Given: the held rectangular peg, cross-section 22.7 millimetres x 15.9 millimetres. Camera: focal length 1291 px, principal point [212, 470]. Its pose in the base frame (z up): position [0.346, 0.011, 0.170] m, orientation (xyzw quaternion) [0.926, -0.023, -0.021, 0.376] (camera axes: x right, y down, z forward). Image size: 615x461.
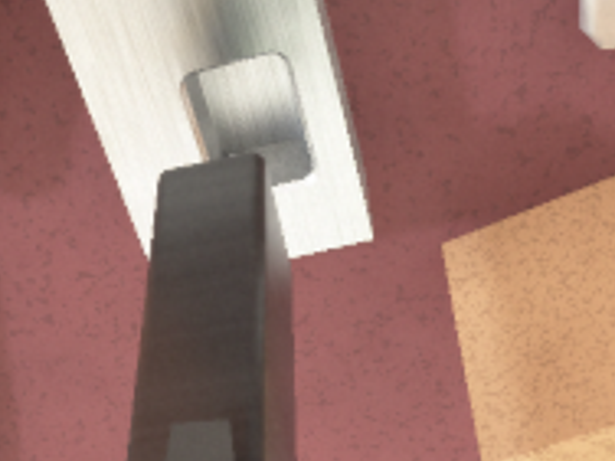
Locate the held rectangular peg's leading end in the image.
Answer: [226, 227]
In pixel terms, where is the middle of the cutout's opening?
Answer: [250, 131]
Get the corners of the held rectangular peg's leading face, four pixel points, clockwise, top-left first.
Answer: [154, 171], [263, 149], [294, 279], [193, 298]
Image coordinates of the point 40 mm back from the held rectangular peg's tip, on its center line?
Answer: [219, 405]
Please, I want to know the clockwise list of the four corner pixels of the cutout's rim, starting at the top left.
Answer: [181, 80], [282, 53], [316, 179], [222, 202]
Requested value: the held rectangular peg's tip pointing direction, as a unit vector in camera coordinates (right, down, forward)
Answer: [0.03, -0.69, 0.72]
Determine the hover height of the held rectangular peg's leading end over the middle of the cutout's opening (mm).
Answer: 26.4 mm
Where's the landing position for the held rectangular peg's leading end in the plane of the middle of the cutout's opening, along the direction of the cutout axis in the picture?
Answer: [228, 136]
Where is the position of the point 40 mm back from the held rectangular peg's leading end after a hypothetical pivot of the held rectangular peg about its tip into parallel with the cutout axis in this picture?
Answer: [222, 406]
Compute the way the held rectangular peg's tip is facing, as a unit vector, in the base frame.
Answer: [0.01, -0.01, -1.00]
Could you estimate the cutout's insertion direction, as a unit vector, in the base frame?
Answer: [0.00, 0.00, -1.00]
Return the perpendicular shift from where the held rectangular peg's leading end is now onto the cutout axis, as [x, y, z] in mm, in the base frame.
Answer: [3.6, 0.7, 0.0]
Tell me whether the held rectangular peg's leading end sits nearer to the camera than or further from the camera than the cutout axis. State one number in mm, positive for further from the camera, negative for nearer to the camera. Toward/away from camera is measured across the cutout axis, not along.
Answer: 0.9
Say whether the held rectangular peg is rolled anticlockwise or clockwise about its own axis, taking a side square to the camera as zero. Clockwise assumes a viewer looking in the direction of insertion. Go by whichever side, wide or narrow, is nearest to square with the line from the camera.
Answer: anticlockwise
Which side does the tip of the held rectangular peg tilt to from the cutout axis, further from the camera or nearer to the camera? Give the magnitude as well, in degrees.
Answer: 0°
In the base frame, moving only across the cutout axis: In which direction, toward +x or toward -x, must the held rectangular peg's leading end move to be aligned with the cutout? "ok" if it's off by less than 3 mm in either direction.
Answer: +x
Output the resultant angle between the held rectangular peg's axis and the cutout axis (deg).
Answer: 1°
